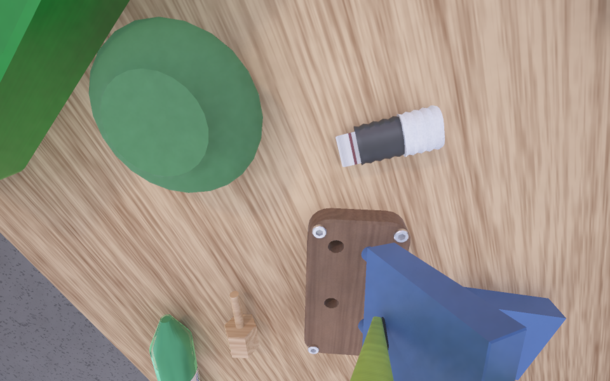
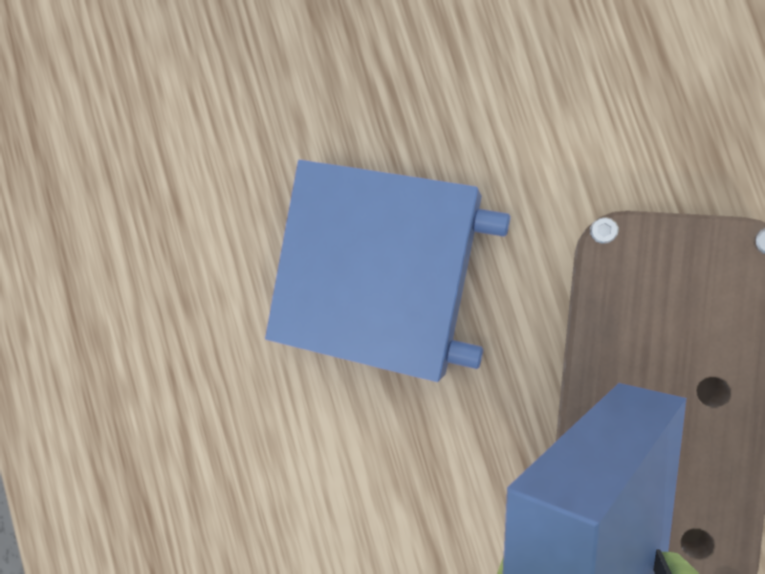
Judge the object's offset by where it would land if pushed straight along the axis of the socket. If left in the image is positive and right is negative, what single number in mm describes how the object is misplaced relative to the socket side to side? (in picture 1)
-14 mm

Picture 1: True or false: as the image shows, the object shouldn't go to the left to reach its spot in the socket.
False

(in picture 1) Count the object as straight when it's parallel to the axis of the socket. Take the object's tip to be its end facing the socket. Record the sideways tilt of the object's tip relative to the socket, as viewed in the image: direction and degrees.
Left, 25°

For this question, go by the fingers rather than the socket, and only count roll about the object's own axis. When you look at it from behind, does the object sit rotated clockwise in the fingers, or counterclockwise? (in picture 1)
counterclockwise

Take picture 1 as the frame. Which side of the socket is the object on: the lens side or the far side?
the lens side

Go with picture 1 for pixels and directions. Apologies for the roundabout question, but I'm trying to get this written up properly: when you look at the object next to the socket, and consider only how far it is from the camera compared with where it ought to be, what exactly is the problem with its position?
It's too close to the camera

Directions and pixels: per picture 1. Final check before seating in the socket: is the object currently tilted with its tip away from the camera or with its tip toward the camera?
It is tilted with its tip 8° away from the camera.
